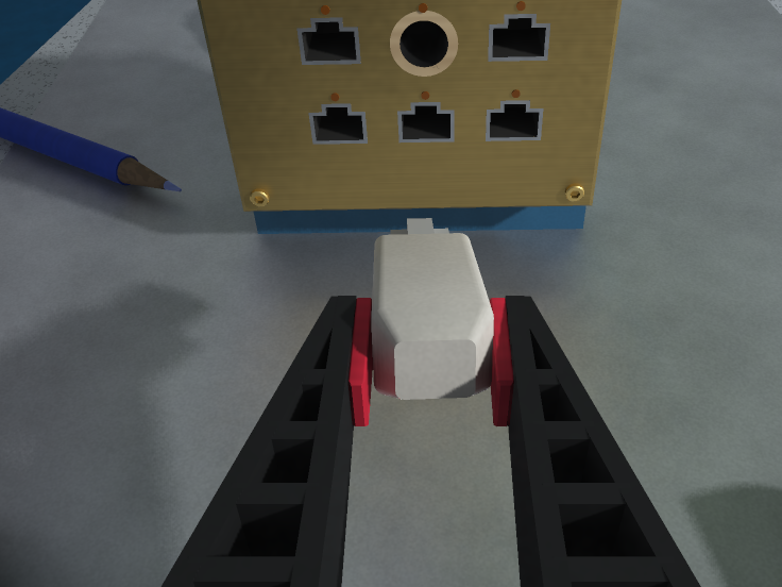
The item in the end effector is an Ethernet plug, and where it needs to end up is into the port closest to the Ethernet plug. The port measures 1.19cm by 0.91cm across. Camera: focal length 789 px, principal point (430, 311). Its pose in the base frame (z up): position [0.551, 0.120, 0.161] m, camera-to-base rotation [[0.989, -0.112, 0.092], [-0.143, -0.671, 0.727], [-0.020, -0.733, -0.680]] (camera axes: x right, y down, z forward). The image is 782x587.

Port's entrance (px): (426, 126)
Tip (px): (419, 244)
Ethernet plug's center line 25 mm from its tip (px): (425, 288)
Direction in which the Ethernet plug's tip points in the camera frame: [-0.05, -0.39, 0.92]
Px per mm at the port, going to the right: 4.1
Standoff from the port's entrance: 46.7 mm
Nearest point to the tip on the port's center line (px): (425, 243)
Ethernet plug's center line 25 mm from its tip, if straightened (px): (418, 330)
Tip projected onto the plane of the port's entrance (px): (421, 127)

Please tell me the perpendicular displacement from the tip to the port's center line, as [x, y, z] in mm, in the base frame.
[1.1, -0.2, 0.2]

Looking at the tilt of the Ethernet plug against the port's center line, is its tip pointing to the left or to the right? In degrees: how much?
3 deg left

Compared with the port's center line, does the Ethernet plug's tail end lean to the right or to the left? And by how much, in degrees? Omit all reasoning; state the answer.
3 deg right

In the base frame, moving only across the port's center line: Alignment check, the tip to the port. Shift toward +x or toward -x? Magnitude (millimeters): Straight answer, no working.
1.1 mm +x

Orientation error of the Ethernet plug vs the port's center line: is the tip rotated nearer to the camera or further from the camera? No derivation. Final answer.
Further

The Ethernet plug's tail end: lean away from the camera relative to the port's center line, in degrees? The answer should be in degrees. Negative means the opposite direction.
-20

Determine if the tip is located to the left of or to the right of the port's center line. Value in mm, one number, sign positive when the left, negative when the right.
1.2

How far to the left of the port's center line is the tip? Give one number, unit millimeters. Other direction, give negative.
1.2

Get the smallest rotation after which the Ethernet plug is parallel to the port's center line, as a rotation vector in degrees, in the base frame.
[20, -3, -3]

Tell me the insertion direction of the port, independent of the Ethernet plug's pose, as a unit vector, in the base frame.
[0.14, 0.99, 0.00]
